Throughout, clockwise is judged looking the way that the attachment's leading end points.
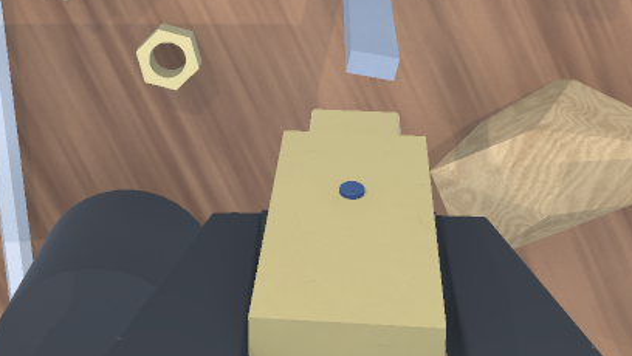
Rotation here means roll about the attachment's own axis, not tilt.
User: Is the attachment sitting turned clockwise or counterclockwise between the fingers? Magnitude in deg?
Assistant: 0.1° clockwise
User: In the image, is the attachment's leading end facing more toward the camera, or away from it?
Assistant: away
